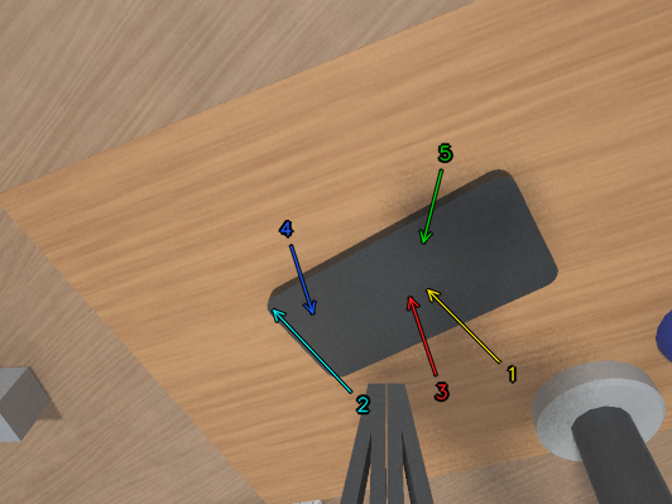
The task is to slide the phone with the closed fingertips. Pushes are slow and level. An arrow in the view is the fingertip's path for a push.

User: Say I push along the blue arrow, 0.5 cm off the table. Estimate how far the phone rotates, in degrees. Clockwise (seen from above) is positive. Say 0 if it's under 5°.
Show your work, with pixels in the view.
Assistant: The push goes from (291, 245) to (312, 312).
In the view, it goes mostly down.
The center of mass is at (408, 286).
The push's line passes left of the center of mass.
Pushing down, left of the center of mass, turns it counterclockwise.
Answer: -17
